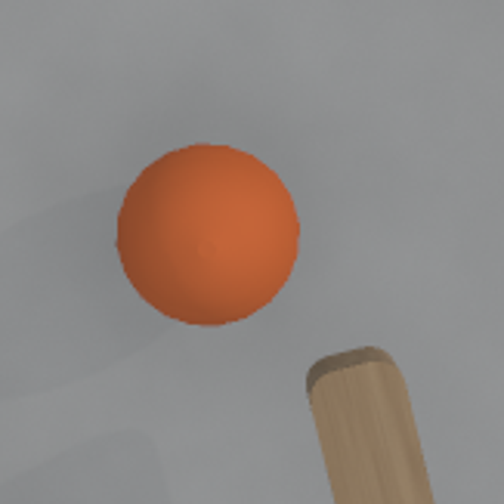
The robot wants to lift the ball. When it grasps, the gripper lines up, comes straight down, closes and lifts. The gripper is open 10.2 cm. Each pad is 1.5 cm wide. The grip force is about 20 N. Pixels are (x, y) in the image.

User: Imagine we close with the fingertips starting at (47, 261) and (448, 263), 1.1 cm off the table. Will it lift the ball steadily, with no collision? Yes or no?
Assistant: Yes
